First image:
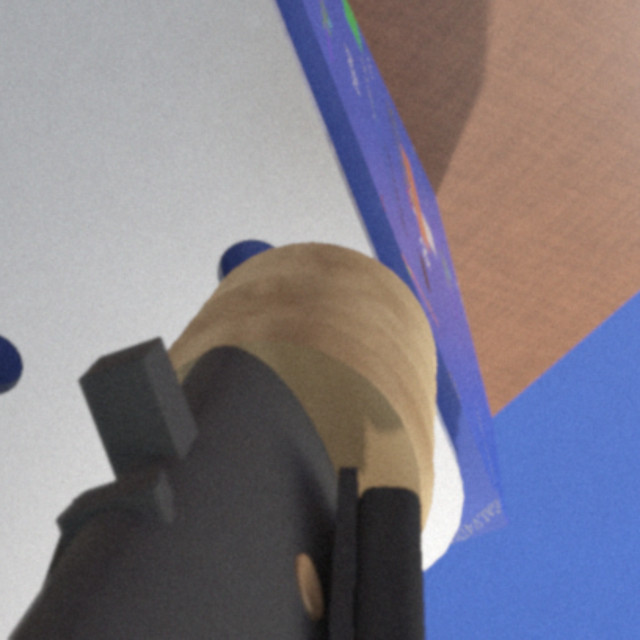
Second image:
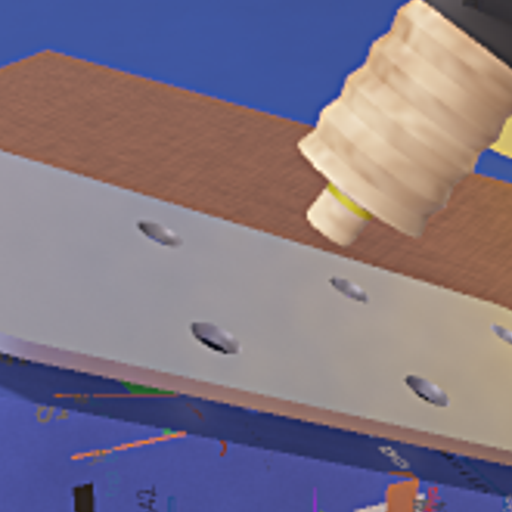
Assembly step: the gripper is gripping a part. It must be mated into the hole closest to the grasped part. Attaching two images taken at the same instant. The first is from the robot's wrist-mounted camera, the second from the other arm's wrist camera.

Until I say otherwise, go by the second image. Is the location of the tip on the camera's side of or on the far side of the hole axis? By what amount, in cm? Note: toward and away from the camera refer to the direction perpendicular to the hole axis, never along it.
camera's side, 0.95 cm
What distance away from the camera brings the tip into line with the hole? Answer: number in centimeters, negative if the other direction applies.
+0.95
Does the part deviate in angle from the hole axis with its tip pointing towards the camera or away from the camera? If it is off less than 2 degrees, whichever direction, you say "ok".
towards
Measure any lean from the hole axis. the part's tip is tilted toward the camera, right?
yes
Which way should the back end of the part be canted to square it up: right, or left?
It should be canted left.
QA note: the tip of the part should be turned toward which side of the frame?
Right
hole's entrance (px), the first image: (253, 273)
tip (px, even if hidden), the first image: (322, 337)
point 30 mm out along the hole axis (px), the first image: (216, 395)
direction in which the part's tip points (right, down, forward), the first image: [0.04, -0.07, 1.00]
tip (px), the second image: (327, 230)
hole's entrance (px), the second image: (216, 337)
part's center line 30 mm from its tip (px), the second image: (449, 74)
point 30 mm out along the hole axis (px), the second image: (295, 184)
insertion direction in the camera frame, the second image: [-0.44, 0.85, 0.28]
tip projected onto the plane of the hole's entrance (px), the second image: (247, 381)
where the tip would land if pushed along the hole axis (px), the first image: (337, 231)
